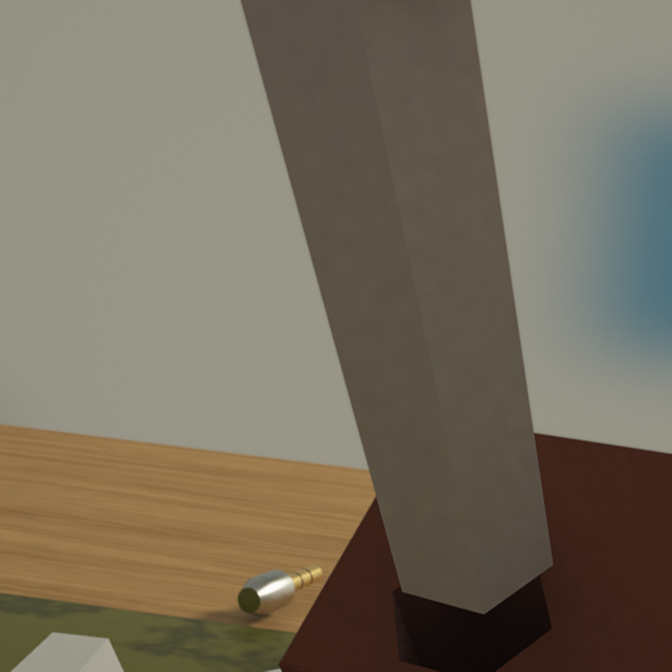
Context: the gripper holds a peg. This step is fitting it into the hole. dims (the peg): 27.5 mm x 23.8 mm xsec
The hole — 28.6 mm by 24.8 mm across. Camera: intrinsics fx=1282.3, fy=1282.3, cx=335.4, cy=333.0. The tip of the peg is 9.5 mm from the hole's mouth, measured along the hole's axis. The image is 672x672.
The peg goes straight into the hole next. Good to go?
No. Tilt the peg's rear end 3° left and 3° away from the camera, pivoting on its leading end. Move the peg 3.4 mm left and 3.7 mm toward the camera. Then guide it straight in.
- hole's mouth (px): (469, 609)
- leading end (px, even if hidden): (472, 549)
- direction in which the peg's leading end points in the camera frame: [0.20, 0.74, 0.64]
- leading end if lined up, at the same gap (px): (457, 572)
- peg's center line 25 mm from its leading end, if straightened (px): (438, 439)
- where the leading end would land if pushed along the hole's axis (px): (483, 586)
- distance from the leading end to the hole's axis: 5.0 mm
